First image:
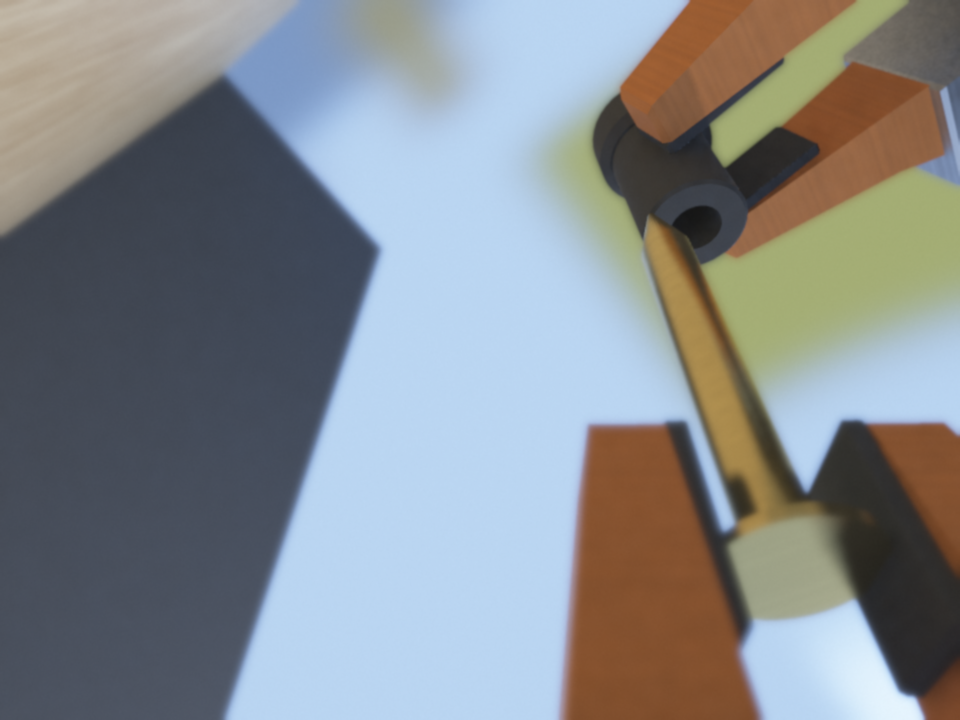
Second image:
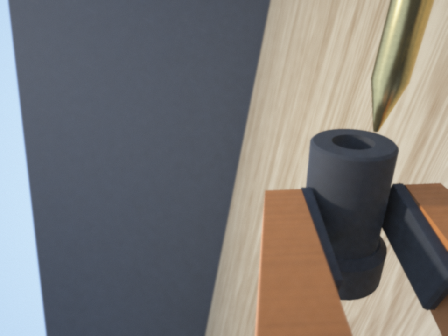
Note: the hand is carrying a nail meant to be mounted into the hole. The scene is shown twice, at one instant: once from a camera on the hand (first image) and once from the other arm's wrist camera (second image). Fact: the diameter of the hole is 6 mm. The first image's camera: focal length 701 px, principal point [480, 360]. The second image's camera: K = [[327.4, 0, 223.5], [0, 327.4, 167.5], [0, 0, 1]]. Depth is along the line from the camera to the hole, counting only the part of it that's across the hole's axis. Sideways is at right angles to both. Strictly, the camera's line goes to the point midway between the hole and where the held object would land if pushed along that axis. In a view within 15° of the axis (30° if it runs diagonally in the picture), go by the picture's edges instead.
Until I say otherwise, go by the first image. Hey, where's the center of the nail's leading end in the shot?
[651, 216]
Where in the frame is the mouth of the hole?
[695, 228]
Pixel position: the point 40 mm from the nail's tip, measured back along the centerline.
[762, 491]
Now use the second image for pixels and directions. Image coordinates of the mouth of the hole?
[353, 141]
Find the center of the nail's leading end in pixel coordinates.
[375, 131]
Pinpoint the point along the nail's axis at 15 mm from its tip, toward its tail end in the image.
[404, 27]
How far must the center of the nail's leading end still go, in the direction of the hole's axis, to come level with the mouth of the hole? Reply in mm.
0.2 mm
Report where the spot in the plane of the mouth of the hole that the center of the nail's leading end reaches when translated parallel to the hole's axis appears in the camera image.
[375, 132]
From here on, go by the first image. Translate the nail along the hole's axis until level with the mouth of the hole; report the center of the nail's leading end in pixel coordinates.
[650, 215]
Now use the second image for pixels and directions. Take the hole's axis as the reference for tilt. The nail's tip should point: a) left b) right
b
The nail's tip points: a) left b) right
a
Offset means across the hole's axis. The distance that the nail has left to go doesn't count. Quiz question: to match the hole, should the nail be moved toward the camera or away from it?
Toward it
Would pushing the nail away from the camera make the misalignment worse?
Yes
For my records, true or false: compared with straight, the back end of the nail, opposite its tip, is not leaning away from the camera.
False
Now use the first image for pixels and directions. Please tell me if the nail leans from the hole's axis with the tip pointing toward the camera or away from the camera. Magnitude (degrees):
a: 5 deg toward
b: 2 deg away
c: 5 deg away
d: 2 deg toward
c
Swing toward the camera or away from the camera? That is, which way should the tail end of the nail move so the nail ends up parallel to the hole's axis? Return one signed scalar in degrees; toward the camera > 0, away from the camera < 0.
-5
